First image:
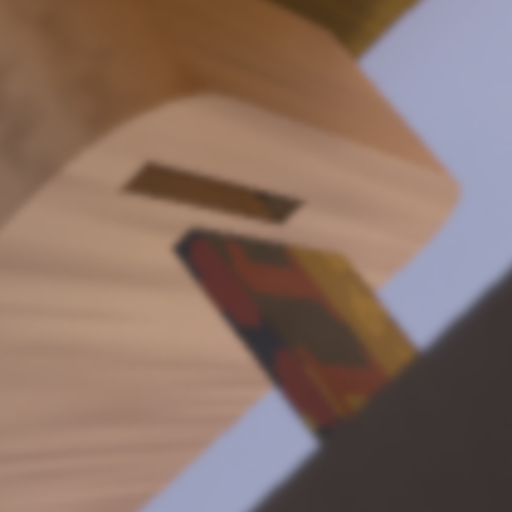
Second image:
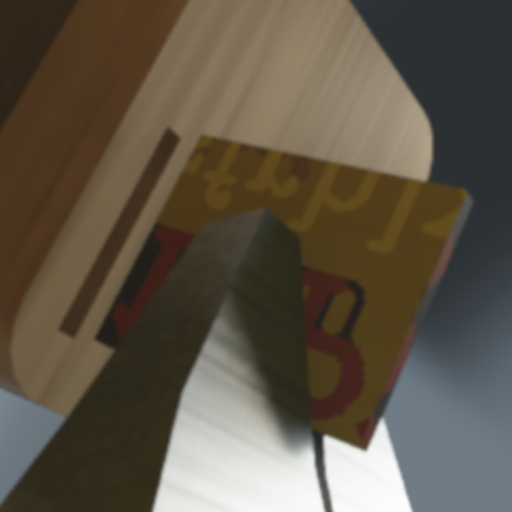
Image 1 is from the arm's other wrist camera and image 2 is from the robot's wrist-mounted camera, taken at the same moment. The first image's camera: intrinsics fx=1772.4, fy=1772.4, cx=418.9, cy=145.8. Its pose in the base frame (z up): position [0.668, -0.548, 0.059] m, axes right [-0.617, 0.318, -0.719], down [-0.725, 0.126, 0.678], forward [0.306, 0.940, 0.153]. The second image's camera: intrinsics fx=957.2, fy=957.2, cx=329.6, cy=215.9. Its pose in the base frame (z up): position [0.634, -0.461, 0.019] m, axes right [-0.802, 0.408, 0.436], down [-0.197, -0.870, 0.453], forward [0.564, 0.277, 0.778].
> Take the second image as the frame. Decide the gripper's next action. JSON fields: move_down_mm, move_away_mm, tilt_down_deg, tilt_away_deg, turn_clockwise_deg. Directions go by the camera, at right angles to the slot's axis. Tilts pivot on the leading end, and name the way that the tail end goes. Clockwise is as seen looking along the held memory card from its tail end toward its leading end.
{"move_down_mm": 0.2, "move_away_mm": -0.1, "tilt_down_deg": 0, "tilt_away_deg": -1, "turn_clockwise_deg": 0}
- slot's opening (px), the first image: (221, 196)
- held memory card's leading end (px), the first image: (263, 249)
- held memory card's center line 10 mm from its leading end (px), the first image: (356, 369)
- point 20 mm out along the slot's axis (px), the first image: (410, 434)
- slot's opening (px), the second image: (122, 230)
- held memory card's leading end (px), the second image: (153, 237)
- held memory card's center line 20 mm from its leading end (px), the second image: (307, 283)
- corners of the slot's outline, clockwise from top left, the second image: (167, 125), (181, 138), (74, 339), (57, 330)
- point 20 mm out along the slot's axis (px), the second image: (266, 273)
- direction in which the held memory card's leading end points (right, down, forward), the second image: [-0.81, -0.20, 0.55]
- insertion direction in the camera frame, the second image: [-0.80, -0.20, 0.56]
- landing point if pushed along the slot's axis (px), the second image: (123, 228)
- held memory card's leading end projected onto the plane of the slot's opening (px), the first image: (222, 197)
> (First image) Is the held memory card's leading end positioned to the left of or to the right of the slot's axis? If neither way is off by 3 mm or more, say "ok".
ok
